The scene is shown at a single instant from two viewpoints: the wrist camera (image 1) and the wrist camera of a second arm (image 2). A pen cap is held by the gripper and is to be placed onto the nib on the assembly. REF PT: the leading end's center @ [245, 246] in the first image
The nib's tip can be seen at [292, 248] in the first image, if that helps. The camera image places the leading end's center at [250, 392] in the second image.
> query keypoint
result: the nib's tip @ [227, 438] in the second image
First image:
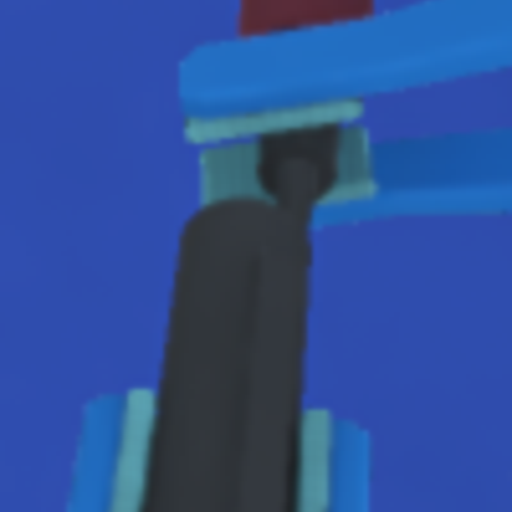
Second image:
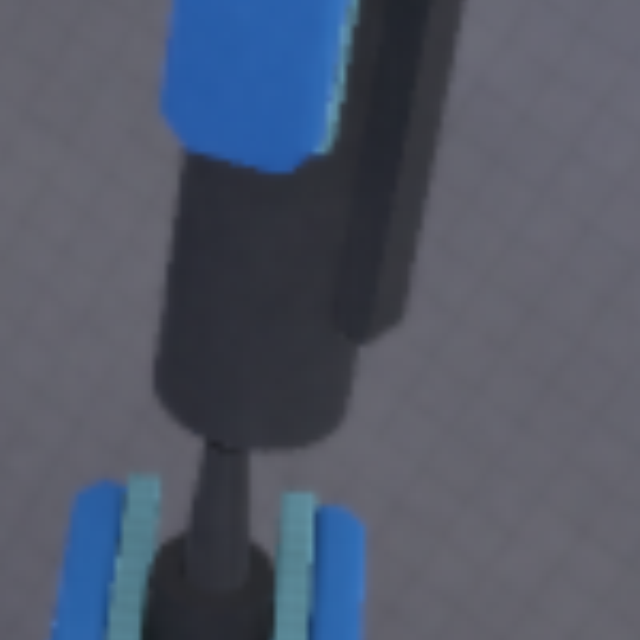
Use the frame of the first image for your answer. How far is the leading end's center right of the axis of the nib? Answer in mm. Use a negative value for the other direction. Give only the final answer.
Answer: -4.0

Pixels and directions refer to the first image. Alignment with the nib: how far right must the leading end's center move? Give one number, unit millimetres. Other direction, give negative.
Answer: 4.0

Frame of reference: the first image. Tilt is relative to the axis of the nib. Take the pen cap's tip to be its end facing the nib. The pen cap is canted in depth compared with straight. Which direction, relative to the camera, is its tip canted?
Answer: Away from the camera

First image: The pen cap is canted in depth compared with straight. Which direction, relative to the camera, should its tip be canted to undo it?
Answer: Toward the camera
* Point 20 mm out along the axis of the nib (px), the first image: [282, 428]
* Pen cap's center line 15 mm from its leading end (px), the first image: [232, 371]
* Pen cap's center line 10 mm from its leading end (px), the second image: [273, 247]
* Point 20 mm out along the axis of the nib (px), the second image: [258, 131]
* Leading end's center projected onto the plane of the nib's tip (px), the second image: [249, 398]
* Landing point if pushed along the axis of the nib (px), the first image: [245, 242]
